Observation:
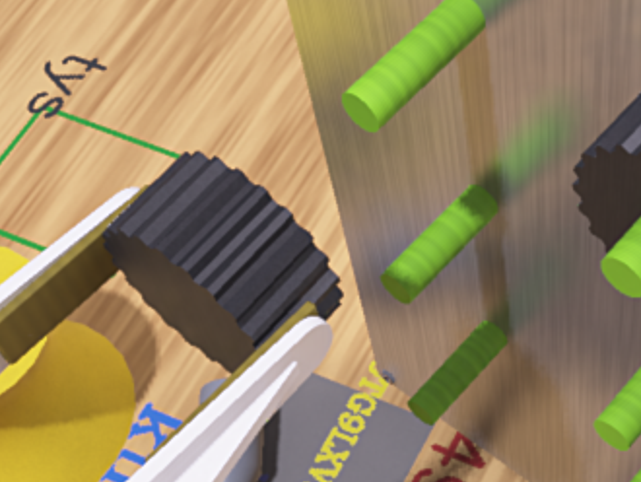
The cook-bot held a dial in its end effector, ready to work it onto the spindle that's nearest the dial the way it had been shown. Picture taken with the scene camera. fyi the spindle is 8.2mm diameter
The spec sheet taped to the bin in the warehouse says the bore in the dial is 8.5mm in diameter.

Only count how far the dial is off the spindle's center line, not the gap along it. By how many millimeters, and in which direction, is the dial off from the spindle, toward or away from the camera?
5 mm away from the camera

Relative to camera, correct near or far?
Near

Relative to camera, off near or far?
Far

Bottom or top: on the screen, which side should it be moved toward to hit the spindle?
top

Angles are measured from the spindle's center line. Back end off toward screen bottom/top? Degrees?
Toward screen bottom, 2°

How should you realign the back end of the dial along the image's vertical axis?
Tilt it up

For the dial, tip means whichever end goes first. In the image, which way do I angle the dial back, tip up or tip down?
Tip down
